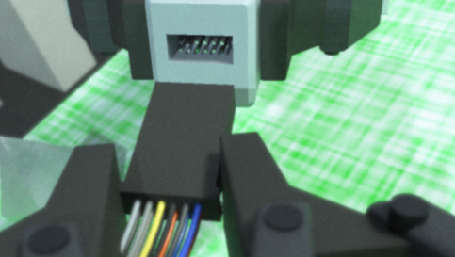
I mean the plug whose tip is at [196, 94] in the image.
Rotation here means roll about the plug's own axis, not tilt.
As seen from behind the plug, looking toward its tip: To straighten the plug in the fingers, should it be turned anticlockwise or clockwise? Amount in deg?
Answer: 5° clockwise
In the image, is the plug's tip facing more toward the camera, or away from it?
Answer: Away
